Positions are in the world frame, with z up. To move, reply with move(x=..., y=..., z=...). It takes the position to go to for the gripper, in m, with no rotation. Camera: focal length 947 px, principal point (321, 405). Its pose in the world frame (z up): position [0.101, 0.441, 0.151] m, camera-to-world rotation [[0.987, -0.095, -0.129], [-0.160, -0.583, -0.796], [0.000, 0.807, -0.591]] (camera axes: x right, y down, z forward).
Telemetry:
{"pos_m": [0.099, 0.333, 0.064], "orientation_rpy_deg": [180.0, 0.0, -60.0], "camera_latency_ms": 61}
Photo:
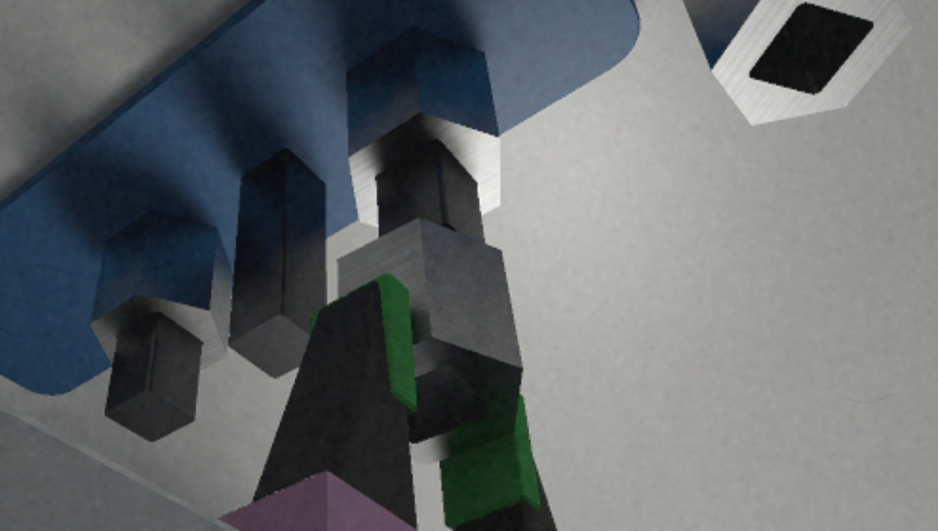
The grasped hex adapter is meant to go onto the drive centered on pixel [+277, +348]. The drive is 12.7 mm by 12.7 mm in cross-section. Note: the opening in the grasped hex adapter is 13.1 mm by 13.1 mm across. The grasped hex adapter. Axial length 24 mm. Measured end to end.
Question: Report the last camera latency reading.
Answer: 61 ms
